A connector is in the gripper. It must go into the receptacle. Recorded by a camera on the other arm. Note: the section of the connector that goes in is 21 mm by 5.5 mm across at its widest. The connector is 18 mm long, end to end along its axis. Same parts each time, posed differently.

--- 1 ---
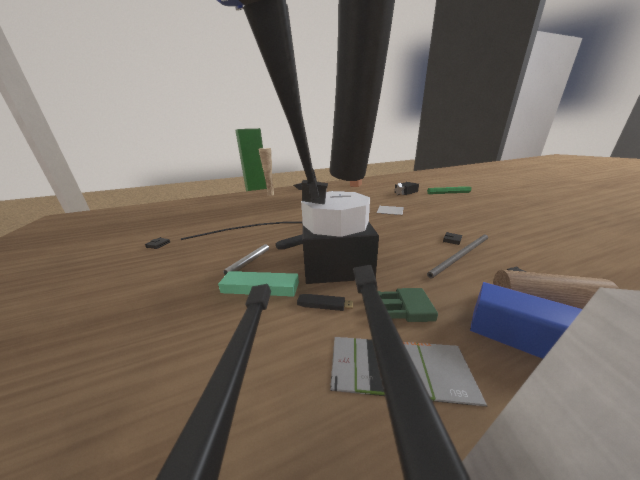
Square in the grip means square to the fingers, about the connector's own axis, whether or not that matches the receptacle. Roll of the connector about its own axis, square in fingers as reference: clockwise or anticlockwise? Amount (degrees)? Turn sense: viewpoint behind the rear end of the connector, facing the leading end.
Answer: Clockwise, 13°

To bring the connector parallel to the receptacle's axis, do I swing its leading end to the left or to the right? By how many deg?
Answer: Right, 7°
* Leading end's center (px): (313, 201)
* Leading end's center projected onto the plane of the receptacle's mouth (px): (313, 203)

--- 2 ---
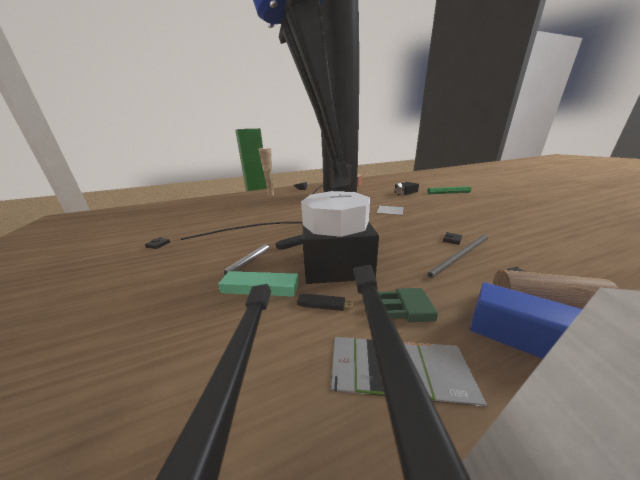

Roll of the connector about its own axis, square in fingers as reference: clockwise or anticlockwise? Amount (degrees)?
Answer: Anticlockwise, 20°

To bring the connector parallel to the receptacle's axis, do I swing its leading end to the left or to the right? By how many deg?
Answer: Right, 1°
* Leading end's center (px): (340, 185)
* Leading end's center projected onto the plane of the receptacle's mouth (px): (340, 196)

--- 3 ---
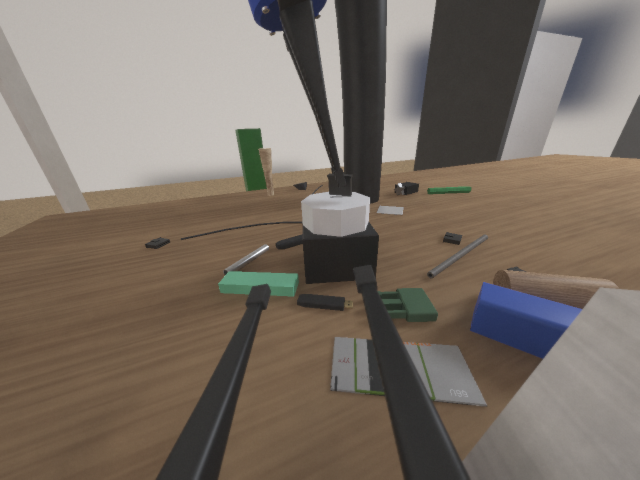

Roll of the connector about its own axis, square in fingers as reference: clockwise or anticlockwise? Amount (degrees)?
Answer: Clockwise, 30°

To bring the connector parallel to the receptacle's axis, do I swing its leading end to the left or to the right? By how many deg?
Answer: Left, 2°
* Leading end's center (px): (340, 194)
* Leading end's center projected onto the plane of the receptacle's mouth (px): (340, 200)

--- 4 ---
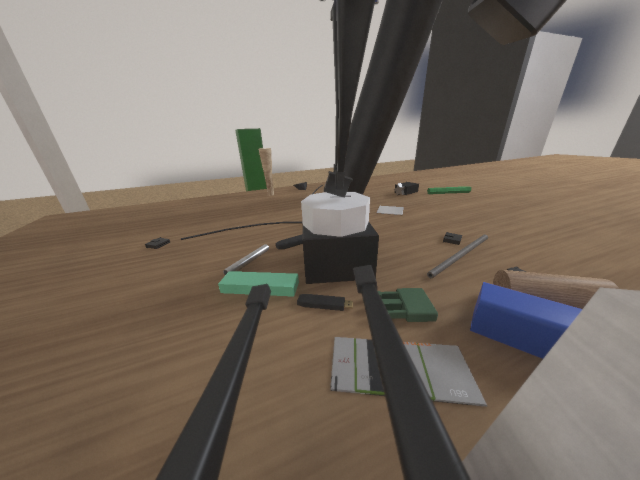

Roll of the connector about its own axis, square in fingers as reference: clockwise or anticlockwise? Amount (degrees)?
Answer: 0°

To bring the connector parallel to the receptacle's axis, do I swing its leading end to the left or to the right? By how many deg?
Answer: Right, 21°
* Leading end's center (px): (333, 193)
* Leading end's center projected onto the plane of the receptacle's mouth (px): (334, 200)

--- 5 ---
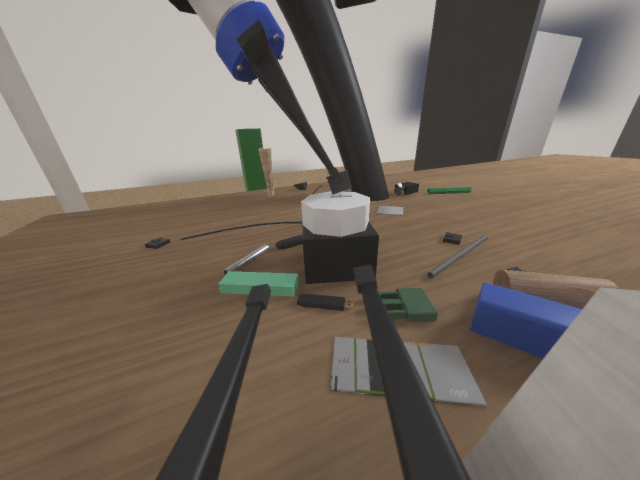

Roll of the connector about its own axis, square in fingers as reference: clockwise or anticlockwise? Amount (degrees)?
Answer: 0°

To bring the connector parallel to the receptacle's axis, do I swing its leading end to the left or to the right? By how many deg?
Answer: Left, 17°
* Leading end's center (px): (341, 191)
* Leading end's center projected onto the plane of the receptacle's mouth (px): (341, 194)
